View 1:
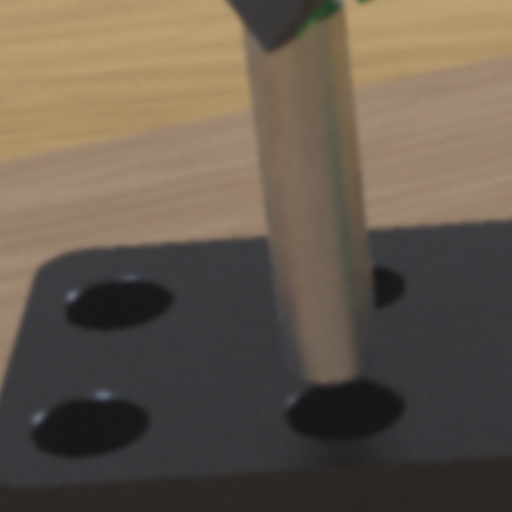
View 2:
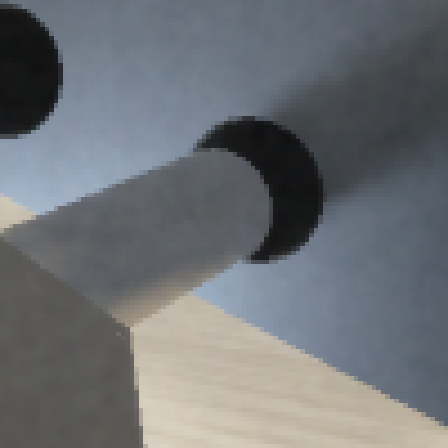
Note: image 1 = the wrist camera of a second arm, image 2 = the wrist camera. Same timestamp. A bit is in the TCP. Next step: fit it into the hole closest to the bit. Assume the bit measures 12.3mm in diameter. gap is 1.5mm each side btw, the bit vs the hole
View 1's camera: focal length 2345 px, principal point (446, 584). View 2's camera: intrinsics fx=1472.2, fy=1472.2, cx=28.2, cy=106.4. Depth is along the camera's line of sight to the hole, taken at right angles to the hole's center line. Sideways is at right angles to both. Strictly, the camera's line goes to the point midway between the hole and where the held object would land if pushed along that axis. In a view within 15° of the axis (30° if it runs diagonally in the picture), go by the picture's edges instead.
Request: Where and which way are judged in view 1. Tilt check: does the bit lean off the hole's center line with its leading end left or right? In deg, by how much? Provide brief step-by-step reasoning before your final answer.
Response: Leading end at (333, 366)
30 mm back along its center line: (308, 149)
If it were straight, that would be at (308, 149)
The difference has a component of 0.0 px right
At about 8.28 px/mm, that's 0.0 / 8.28 = 0.0 mm
Its rear end leans asin(0.0 / 30) = 0° that way
=> 0°

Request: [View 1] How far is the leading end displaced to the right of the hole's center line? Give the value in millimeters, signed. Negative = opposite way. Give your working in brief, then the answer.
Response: Leading end at (333, 366), hole at (344, 408)
Gap along the axis ≈ 6.7 mm
Pushed straight in, it lands at (338, 411)
Its miss has a component of 6.6 px left
Scale that way ≈ 7.7 px/mm
Offset = 6.6 / 7.7 = 0.9 mm
=> -0.9

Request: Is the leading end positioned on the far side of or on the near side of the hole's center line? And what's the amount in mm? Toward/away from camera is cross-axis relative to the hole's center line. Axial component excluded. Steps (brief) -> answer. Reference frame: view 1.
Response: View 1: leading end at (333, 366), hole at (344, 408)
View 2: leading end at (220, 204), hole at (251, 190)
Let g be the gap along the axis, d the offset away from view 1's camera, and s the offset to the right in view 1
s ≈ -0.9 mm
In view 1 it looks 5.5 mm out along the axis: 0.86 g + 0.51 d = 5.5
In view 2 it looks 3.6 mm out along the axis: 0.4 g - 0.65 d - 0.65 s = 3.6
Solving: g = 6.7 mm, d = -0.5 mm
=> 0.5 mm to the near side
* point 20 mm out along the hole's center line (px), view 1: (329, 270)
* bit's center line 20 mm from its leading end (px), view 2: (139, 245)
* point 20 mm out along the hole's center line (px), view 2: (178, 227)
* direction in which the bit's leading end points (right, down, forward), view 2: [0.49, -0.13, 0.86]
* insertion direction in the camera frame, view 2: [0.49, -0.13, 0.86]
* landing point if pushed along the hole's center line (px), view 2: (243, 193)
